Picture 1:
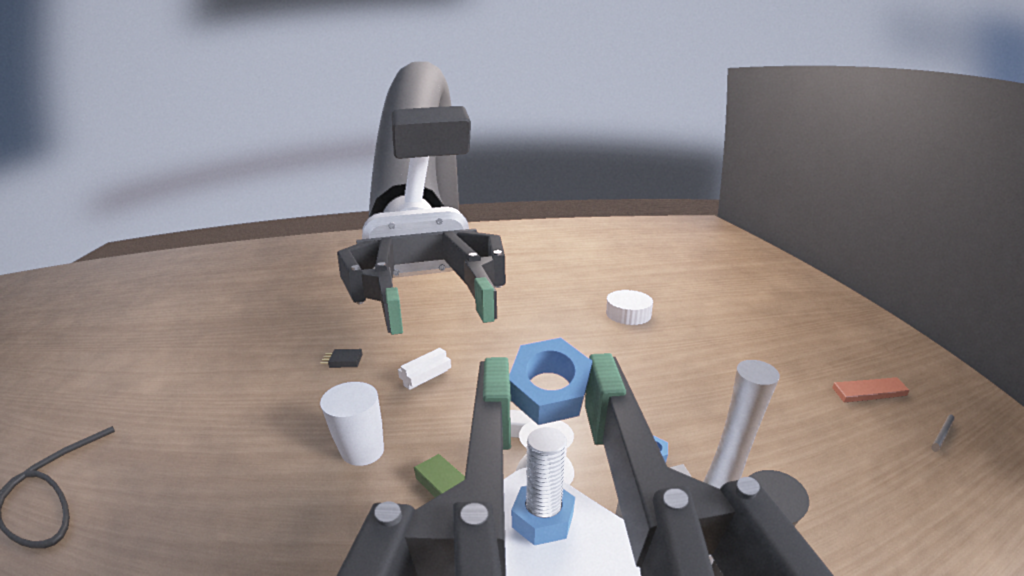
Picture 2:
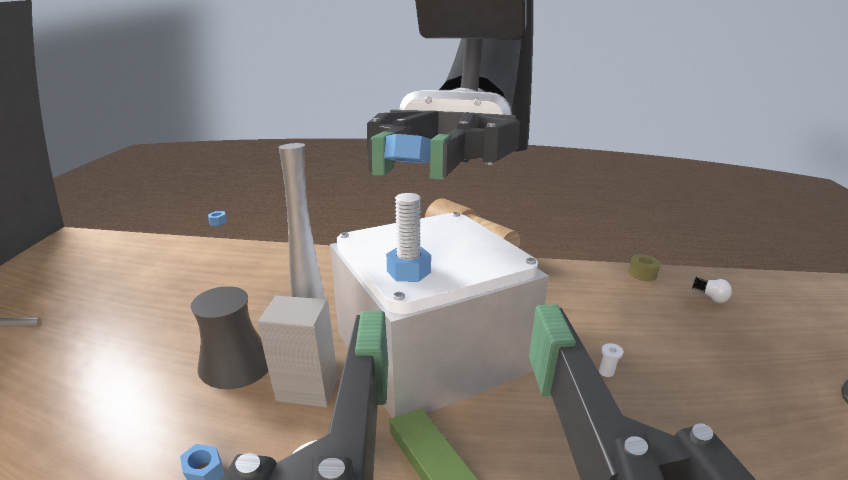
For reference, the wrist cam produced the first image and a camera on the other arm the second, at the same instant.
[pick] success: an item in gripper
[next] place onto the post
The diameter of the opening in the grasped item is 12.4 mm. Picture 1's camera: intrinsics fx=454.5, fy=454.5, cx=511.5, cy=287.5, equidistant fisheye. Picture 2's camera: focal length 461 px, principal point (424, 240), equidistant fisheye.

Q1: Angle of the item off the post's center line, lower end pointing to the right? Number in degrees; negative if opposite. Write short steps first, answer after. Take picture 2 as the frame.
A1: Lower end at (407, 160)
10 mm back along its center line: (410, 138)
If it were straight, that would be at (407, 138)
The difference has a component of 2.4 px to the right
At about 2.22 px/mm, that's 2.4 / 2.22 = 1.1 mm
Its top leans asin(1.1 / 10) = 6° that way, so its lower end points to the left
So: -6
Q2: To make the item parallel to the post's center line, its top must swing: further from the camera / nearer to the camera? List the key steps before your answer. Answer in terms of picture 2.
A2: If it were straight, the item would be seen about 76° from end-on
It's seen about 96° from end-on
Its top leans 96 - 76 = 20° further from the camera, so its lower end points nearer to the camera
So: nearer
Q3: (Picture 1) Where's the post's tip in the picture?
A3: (546, 438)
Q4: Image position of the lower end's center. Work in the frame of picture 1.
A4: (548, 391)
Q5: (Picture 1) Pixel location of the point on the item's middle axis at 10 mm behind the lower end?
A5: (550, 370)
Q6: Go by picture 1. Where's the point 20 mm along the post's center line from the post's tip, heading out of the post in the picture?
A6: (549, 383)
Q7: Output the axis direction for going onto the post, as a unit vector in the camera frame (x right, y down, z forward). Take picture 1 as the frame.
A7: [0.01, 0.92, 0.39]
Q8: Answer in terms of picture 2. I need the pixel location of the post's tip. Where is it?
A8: (408, 196)
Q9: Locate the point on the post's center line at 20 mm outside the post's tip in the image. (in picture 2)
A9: (407, 154)
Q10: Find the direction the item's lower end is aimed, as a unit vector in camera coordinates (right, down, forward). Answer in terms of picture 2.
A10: [-0.10, 0.99, 0.07]
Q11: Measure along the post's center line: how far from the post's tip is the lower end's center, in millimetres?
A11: 17.3 mm
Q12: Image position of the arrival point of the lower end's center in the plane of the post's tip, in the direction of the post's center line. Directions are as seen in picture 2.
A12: (408, 196)
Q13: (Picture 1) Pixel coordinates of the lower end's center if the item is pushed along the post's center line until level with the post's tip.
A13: (547, 439)
